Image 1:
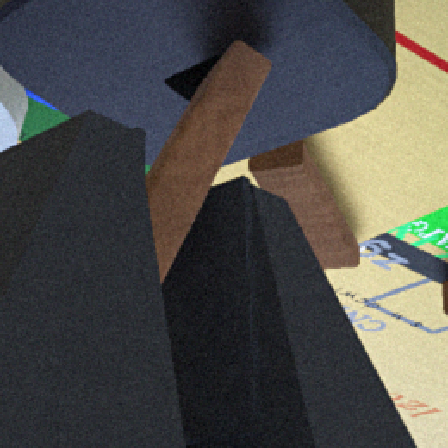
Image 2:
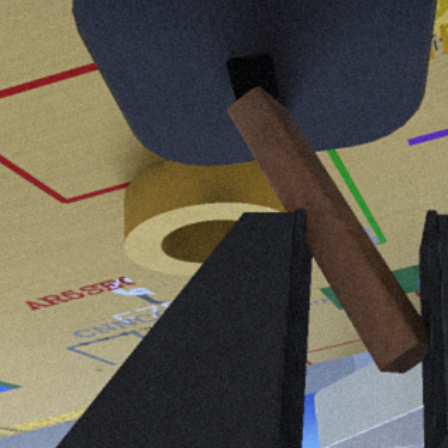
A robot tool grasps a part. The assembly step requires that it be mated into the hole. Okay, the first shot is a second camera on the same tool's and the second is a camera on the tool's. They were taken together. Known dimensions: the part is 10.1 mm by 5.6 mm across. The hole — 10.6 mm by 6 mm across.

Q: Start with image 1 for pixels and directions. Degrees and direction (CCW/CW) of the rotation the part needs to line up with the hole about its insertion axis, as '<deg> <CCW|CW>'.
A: 23 CW
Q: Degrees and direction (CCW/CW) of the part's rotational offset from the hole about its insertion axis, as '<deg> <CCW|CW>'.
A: 23 CCW
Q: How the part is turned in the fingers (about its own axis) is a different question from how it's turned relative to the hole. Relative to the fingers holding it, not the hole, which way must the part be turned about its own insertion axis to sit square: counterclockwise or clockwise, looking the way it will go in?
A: Clockwise
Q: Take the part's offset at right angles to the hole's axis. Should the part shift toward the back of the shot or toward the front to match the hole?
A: Toward the back
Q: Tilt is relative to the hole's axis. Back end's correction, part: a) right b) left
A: a
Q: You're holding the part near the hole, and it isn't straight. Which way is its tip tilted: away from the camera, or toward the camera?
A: away
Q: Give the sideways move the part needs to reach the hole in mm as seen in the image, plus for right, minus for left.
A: -3.6 mm
